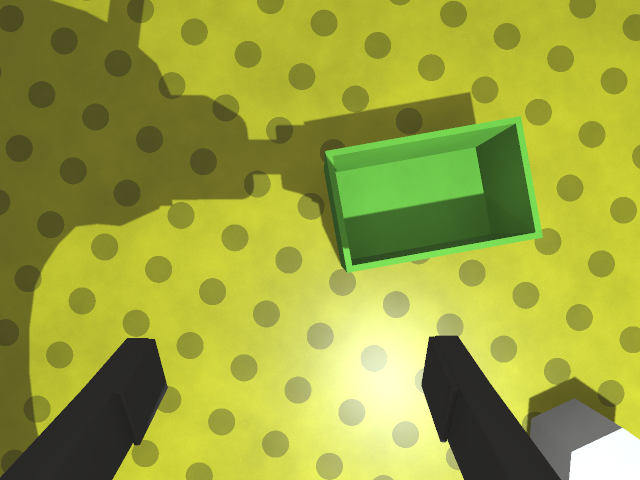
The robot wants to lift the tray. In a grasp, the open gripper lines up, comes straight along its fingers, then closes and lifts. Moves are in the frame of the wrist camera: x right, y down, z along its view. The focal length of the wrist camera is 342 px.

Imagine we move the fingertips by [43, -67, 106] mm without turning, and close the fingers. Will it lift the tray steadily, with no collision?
Yes.
